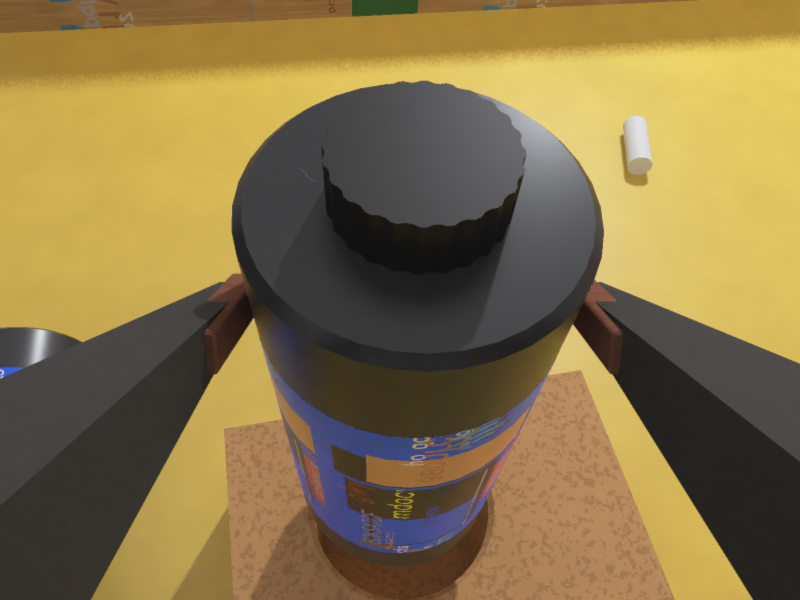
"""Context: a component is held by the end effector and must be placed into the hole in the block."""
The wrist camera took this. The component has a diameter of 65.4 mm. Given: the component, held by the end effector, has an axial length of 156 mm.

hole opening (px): (401, 503)
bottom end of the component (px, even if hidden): (395, 470)
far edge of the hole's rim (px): (411, 423)
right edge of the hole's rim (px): (488, 515)
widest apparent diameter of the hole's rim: 177 px
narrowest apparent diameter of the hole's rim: 174 px
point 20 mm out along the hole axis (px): (404, 485)
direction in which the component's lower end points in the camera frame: [-0.04, 0.55, 0.84]
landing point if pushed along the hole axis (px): (392, 493)
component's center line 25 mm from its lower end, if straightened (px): (398, 442)
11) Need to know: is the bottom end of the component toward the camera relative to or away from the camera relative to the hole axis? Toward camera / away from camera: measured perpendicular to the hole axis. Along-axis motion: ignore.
away
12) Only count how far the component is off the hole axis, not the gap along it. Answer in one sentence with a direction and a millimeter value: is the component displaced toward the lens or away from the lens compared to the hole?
It is displaced 3.2 mm away from the lens.
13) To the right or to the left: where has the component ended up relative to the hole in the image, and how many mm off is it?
To the left, 3.9 mm
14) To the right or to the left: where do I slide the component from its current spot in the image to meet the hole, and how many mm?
To the right, 3.9 mm
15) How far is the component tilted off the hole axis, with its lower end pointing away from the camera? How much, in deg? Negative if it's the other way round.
2
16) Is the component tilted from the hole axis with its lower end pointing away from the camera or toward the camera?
away
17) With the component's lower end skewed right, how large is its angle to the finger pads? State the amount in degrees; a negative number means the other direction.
-2
